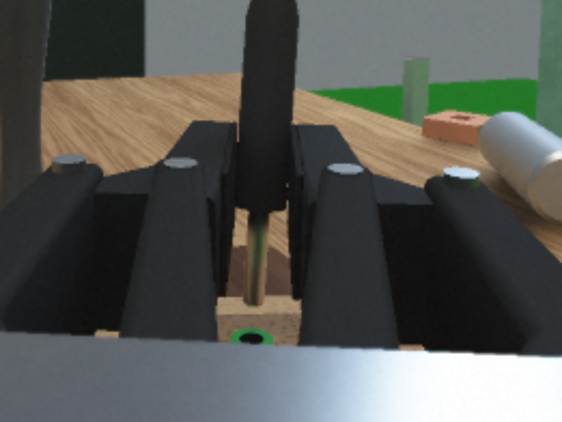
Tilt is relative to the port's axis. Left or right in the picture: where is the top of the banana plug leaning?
Right
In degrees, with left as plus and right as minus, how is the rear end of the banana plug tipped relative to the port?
-3°
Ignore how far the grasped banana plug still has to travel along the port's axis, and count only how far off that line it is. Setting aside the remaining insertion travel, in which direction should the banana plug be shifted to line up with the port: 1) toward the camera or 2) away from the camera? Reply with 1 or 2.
1
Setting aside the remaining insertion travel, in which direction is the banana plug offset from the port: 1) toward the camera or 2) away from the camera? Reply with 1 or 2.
2
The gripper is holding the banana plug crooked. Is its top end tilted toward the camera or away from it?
away
